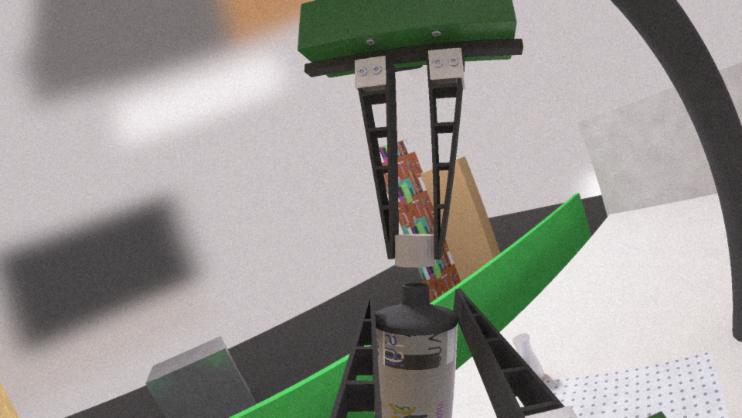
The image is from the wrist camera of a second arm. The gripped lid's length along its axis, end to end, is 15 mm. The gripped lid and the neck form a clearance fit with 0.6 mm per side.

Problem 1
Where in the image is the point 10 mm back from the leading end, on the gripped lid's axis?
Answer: (415, 244)

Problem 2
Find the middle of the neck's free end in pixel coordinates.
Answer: (415, 284)

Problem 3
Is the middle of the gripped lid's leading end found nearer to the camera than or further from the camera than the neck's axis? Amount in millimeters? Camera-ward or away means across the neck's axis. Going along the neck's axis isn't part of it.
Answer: Can't tell exactly from this view: probably between 2 mm nearer and 10 mm further. A closer look or another angle would help.

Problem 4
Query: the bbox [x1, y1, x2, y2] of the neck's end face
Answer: [401, 282, 429, 287]

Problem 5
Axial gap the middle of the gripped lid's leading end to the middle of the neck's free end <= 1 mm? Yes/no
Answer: no

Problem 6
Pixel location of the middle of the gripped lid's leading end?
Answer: (415, 264)

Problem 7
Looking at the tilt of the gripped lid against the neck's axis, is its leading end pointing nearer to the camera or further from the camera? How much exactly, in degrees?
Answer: 0°

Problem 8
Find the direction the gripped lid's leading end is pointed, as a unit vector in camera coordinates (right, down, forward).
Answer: [0.01, 1.00, -0.03]

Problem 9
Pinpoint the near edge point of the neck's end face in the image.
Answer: (415, 287)

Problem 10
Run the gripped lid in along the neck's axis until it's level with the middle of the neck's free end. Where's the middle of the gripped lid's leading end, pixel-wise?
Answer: (415, 284)

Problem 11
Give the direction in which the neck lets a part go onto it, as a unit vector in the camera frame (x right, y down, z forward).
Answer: [0.01, 1.00, -0.03]
